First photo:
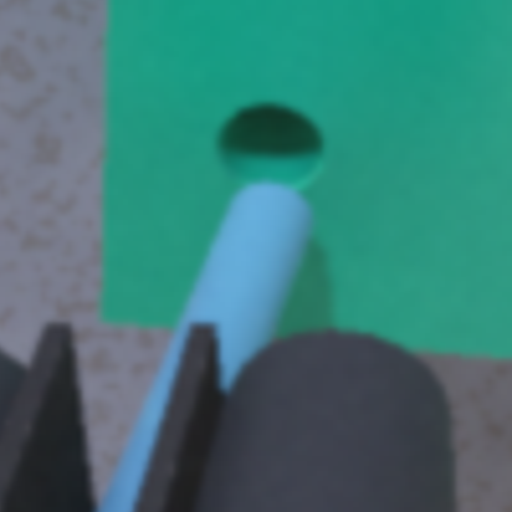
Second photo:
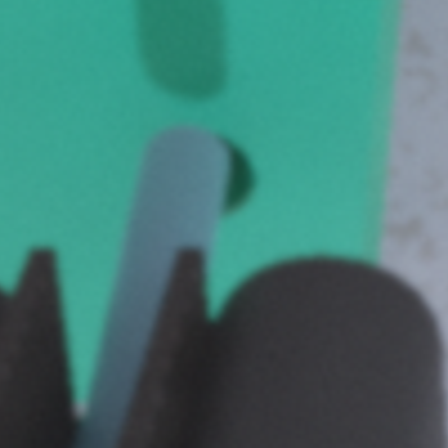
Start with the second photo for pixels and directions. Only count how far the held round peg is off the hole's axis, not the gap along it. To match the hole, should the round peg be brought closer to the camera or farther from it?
Farther
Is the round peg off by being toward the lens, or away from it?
Toward the lens, 3 mm.
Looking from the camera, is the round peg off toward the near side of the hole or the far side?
Near side
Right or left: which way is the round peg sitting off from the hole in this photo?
left
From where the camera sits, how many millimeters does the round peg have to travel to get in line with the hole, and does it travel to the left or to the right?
1 mm, to the right
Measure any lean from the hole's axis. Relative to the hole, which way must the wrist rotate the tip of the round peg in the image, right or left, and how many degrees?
Right, 5 degrees
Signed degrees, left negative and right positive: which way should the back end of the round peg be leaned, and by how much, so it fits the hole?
-5°
